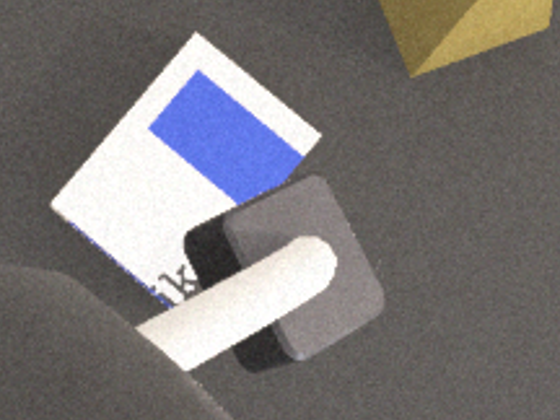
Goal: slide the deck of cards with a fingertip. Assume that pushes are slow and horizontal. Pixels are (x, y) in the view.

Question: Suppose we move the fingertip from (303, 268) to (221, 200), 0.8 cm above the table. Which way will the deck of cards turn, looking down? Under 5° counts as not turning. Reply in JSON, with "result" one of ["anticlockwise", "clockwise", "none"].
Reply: {"result": "none"}
